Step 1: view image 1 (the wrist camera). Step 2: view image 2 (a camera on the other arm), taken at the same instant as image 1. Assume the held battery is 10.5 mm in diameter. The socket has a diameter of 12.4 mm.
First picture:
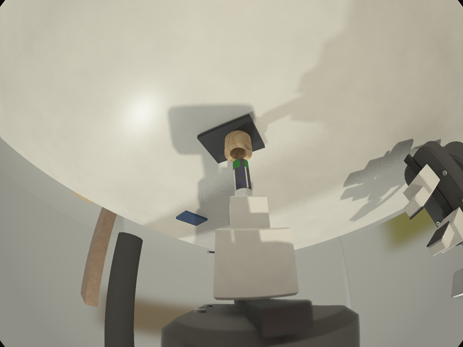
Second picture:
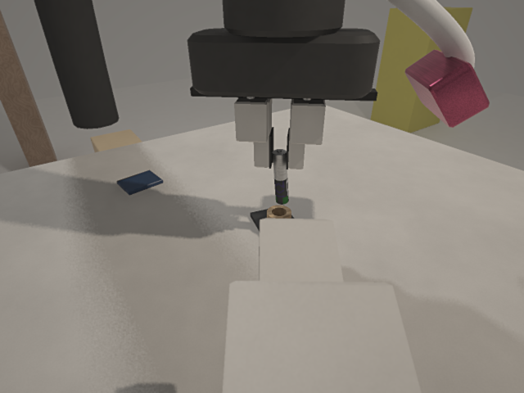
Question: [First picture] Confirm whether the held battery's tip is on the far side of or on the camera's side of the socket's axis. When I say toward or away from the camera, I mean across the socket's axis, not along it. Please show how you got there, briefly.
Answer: The first picture: tip at (240, 163), socket at (238, 153)
The second picture: tip at (282, 201), socket at (279, 211)
Let g be the gap along the axis, d the offset away from the first picture's camera, and s the offset to the right in the first picture
s ≈ 1.1 mm
In the first picture it looks 6.3 mm out along the axis: 0.71 g + 0.71 d = 6.3
In the second picture it looks 2.3 mm across the axis (right is positive): -1.0 d + 0.02 s = 2.3
Solving: g = 11.2 mm, d = -2.3 mm
=> camera's side
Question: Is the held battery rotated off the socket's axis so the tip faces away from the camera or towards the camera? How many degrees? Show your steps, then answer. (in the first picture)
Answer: If it were straight, the held battery would be seen about 48° from end-on
It's seen about 52° from end-on
Its rear end leans 52 - 48 = 4° away from the camera, so its tip points towards the camera
=> 4° towards
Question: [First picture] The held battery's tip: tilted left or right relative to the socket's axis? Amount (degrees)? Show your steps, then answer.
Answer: Tip at (240, 163)
20 mm back along its center line: (242, 188)
If it were straight, that would be at (241, 187)
The difference has a component of 1.6 px right
At about 1.64 px/mm, that's 1.6 / 1.64 = 1.0 mm
Its rear end leans asin(1.0 / 20) = 3° that way, so its tip points left
=> 3° left
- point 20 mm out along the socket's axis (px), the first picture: (239, 175)
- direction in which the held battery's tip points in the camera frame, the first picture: [-0.05, -0.82, 0.57]
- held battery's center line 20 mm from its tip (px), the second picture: (281, 179)
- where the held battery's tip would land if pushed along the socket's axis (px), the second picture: (282, 212)
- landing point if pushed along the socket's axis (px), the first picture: (239, 151)
